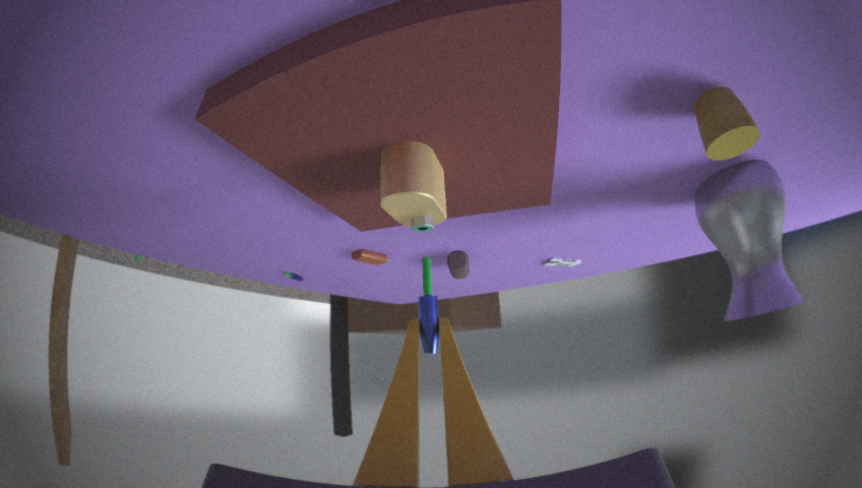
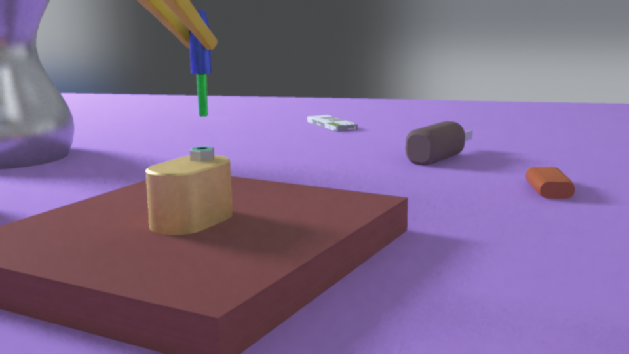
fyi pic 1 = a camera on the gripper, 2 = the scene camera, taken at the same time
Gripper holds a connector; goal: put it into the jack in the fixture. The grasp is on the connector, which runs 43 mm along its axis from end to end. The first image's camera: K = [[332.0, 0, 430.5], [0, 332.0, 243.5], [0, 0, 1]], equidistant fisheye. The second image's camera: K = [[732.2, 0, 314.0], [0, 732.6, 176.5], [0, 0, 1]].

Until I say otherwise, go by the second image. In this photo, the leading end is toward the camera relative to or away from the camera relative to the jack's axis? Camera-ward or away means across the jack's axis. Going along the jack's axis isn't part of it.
away

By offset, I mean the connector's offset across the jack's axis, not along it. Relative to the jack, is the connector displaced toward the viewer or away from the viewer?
Away from the viewer

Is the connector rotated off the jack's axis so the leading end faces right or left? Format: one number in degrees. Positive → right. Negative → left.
0

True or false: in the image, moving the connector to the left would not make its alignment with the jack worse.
True

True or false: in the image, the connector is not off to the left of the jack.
True
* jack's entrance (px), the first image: (422, 228)
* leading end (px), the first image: (426, 257)
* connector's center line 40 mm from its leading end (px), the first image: (430, 346)
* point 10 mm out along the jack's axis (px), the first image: (423, 249)
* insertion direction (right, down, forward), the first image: [-0.04, -0.95, 0.29]
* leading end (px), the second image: (203, 116)
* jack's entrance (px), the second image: (201, 148)
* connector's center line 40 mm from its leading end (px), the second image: (198, 17)
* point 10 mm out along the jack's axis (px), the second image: (200, 124)
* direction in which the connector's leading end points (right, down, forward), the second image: [0.01, 0.97, 0.23]
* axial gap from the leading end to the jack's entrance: 13 mm
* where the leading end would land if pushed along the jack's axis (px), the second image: (204, 147)
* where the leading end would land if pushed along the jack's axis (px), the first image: (425, 230)
